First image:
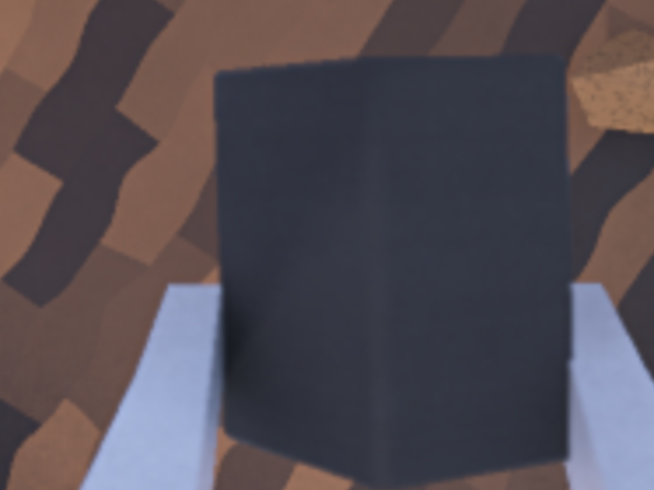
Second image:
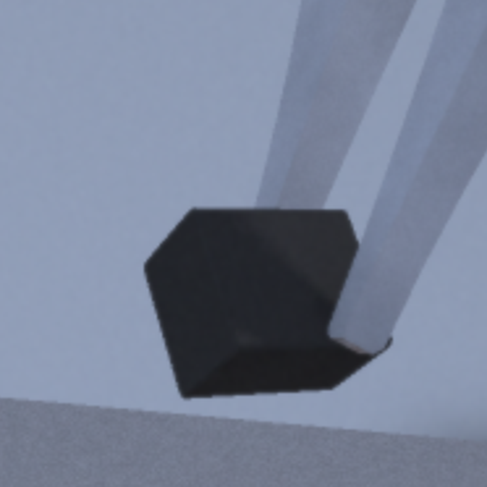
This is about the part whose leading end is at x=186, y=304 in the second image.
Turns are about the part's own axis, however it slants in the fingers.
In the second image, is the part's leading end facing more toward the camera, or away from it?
Toward
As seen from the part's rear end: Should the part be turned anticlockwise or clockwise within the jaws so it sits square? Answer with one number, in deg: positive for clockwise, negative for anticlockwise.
-30
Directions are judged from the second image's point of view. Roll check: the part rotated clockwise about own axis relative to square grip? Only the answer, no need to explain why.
No
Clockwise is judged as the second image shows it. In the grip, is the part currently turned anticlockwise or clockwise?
Anticlockwise
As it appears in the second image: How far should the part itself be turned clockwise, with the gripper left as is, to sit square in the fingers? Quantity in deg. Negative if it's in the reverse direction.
30
